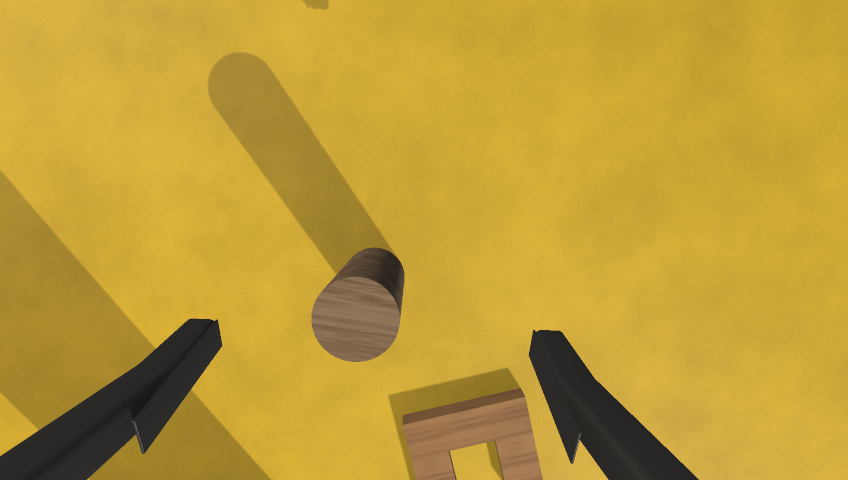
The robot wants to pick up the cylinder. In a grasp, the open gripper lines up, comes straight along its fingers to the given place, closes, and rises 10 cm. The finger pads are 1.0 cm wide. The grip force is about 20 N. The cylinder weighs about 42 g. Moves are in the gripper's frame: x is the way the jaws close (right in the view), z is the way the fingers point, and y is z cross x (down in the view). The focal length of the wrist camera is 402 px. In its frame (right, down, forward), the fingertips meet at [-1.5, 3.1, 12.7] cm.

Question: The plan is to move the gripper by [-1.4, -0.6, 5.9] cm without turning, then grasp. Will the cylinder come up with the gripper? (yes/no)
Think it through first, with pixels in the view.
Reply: Open fingertips: [247, 240] and [469, 248]
Their height above the table: 5.0 cm
Way in: clear.
The fingers overlap it by 2.7 cm from their tips.
They meet a corner or a slope.
That's too steep for friction to hold.
Answer: no
